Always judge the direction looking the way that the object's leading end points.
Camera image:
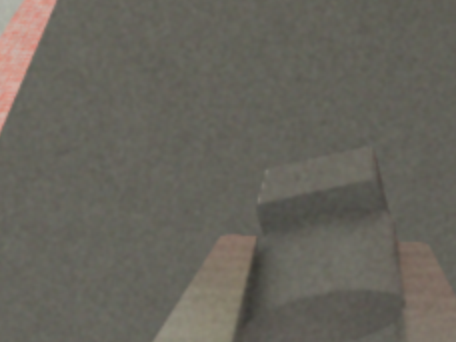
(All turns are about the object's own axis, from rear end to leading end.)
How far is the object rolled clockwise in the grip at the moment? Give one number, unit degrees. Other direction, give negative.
-15.8
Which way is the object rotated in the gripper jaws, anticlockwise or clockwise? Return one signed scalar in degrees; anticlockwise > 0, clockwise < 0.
+15.8
